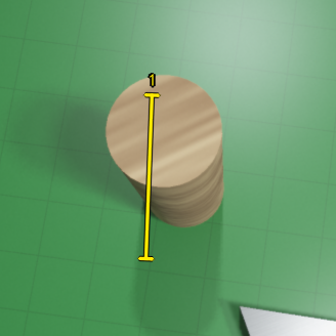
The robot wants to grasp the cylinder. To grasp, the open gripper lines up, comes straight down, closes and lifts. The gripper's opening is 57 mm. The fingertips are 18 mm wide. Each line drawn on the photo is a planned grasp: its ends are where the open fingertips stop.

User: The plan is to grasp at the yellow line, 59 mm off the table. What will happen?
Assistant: It's held firmly, and lifts cleanly.
